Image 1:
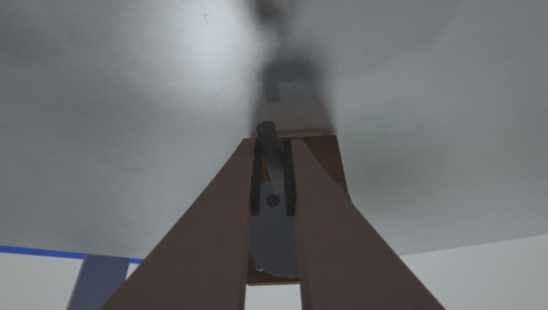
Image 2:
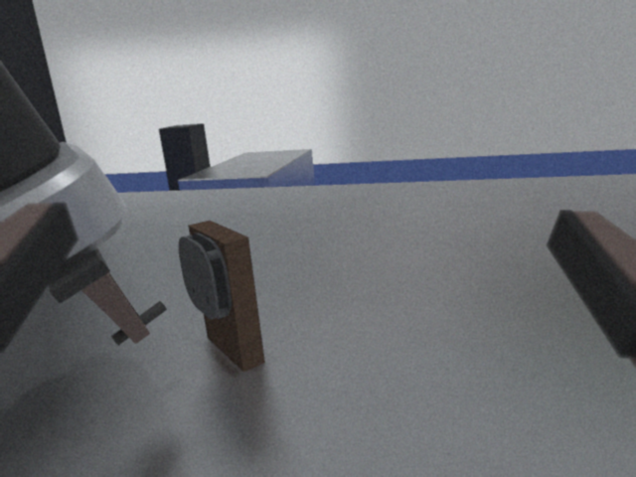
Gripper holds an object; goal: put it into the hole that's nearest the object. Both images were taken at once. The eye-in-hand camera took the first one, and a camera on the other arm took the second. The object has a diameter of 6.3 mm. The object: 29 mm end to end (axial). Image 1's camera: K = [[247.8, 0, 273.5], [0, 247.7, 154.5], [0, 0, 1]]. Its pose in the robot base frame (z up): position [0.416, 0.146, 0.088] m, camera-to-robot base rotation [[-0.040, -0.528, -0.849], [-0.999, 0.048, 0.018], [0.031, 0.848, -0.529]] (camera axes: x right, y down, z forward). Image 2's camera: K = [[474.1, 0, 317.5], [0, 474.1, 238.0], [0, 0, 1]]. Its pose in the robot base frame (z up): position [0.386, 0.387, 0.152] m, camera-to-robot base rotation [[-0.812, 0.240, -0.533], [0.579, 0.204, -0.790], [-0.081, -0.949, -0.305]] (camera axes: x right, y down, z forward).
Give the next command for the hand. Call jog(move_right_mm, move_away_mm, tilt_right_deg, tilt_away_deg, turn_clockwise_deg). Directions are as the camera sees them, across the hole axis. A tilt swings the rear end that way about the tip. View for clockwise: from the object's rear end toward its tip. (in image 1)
jog(-4.1, 3.9, 8, -17, 0)
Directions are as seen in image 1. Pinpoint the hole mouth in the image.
(272, 200)
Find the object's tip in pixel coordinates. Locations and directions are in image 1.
(281, 186)
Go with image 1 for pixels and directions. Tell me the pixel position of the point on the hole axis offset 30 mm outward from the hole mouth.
(269, 170)
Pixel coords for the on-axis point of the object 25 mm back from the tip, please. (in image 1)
(268, 136)
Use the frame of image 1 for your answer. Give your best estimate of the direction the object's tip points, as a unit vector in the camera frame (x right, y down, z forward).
[0.19, 0.74, 0.65]
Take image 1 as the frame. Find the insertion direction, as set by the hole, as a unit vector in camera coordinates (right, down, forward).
[0.04, 0.53, 0.85]
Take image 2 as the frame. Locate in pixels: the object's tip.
(163, 305)
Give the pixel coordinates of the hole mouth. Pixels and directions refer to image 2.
(207, 301)
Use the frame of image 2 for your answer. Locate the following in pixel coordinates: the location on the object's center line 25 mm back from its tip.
(122, 335)
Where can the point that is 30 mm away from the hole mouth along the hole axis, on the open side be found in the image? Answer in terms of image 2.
(153, 318)
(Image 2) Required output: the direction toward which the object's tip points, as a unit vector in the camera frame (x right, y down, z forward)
[0.66, -0.53, 0.53]
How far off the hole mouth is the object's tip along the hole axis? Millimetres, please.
23 mm
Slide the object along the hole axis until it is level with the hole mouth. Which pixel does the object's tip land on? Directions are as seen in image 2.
(203, 292)
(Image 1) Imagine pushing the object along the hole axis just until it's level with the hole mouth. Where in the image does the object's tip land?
(282, 207)
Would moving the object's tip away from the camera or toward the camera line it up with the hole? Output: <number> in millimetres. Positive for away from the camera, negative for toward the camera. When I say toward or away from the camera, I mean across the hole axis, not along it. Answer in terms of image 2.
-2
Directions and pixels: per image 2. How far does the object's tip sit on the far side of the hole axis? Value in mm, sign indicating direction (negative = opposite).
2
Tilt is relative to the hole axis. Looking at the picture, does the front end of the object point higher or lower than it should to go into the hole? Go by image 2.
higher
